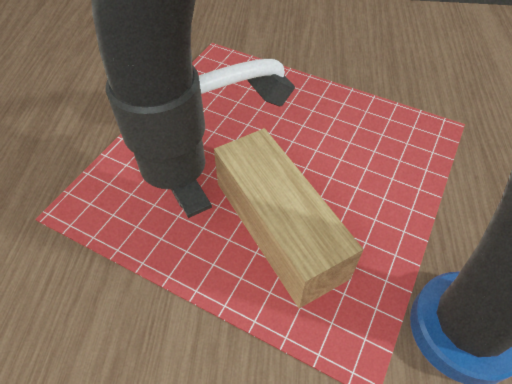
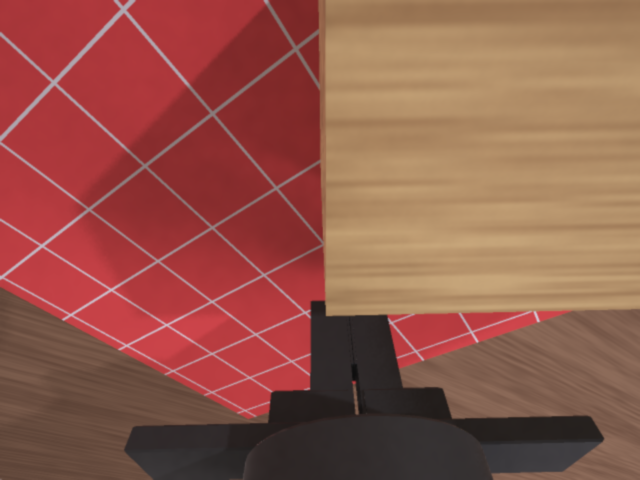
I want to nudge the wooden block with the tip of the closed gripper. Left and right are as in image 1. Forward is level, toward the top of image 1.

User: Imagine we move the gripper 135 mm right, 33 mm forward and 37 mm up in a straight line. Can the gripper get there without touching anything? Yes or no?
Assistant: No
